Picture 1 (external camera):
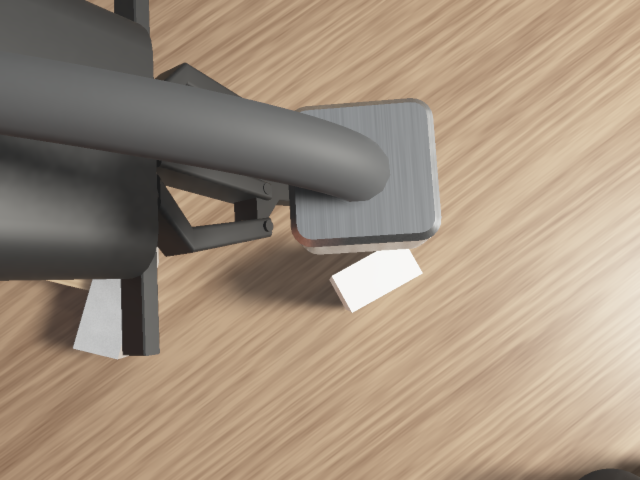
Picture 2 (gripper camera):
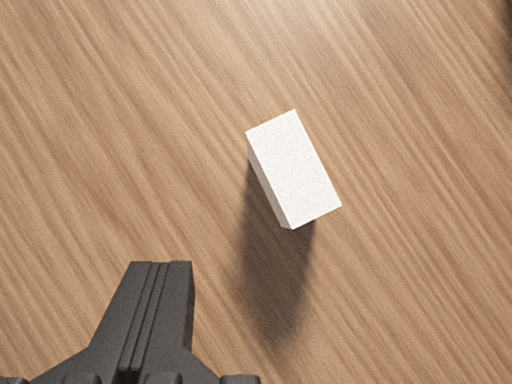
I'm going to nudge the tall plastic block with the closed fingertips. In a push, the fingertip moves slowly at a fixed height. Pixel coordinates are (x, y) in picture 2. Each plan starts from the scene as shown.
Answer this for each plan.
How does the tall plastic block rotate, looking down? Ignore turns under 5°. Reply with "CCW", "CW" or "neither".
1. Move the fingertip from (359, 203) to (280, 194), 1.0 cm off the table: CW
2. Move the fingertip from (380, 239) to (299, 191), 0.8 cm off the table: CW
